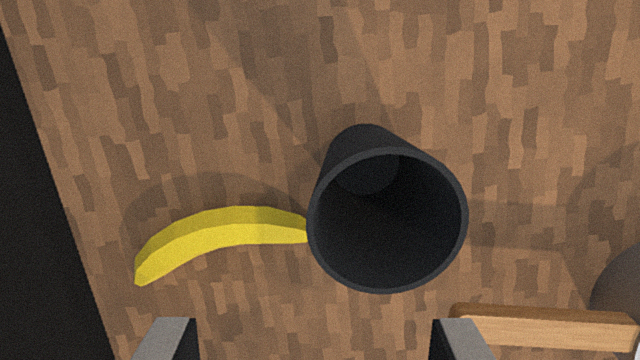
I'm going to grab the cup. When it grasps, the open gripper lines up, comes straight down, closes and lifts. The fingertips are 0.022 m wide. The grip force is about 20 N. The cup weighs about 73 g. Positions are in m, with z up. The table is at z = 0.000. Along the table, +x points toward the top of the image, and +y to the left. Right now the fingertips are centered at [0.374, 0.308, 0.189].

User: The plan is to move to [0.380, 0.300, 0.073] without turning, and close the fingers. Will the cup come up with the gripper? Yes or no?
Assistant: Yes

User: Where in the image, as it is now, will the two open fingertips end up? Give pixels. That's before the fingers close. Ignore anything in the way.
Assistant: [269, 185] and [389, 186]
